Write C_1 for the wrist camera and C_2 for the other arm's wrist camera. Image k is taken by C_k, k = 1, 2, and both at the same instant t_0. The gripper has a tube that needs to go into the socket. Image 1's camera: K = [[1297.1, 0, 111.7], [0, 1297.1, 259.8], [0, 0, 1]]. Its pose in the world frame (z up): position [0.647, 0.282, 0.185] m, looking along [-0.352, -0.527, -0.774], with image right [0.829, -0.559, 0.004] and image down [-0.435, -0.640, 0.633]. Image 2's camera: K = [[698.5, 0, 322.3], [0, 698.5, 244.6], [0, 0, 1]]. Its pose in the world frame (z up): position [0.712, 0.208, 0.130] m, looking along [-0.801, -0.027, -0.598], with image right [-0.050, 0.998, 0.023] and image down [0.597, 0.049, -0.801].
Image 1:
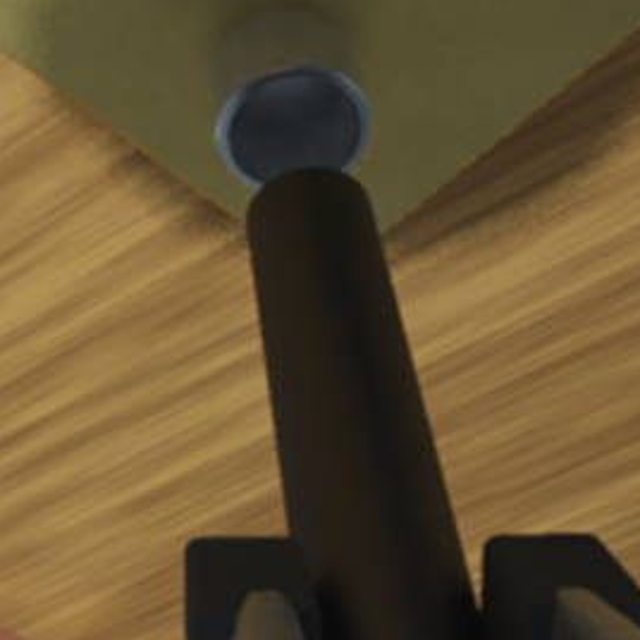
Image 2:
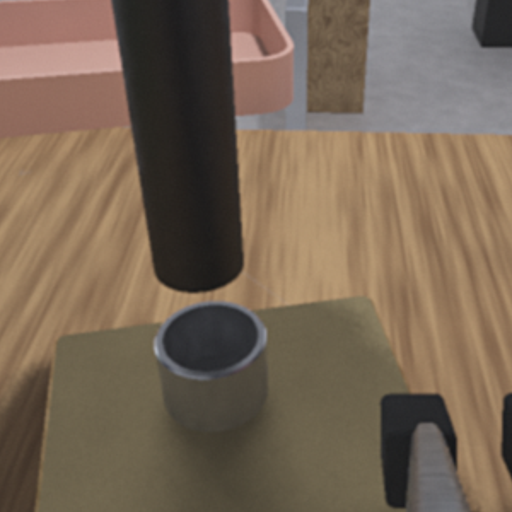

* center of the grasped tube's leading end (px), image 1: (308, 218)
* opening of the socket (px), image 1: (294, 134)
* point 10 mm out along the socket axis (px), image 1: (303, 176)
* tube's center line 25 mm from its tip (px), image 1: (334, 349)
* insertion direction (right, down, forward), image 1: [0.00, -0.63, 0.77]
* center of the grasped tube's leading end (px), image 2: (199, 264)
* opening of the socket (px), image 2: (210, 336)
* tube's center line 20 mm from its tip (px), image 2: (189, 170)
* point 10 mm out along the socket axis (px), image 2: (206, 298)
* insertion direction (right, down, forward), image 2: [-0.02, 0.80, 0.60]
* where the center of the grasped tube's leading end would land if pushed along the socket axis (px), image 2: (206, 333)
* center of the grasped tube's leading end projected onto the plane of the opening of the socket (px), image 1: (293, 141)
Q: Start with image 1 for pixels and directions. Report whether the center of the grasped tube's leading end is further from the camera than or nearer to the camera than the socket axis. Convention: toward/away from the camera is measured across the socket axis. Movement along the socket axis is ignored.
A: further
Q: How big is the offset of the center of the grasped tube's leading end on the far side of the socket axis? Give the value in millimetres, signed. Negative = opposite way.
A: 1.1
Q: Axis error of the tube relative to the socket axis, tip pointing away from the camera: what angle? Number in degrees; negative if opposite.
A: 0
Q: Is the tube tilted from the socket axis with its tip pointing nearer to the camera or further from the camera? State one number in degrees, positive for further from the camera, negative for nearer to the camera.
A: 0
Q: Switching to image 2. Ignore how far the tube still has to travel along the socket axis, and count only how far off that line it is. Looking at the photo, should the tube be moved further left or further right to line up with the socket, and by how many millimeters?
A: Further right, 0.8 mm
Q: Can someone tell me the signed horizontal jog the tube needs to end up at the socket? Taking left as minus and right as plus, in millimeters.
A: +0.8 mm
